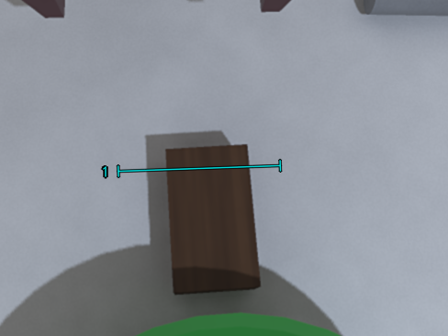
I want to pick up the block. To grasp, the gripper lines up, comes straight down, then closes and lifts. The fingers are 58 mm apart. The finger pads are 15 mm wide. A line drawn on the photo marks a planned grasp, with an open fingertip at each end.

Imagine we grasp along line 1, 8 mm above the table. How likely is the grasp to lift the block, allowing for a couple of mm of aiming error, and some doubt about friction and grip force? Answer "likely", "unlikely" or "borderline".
likely
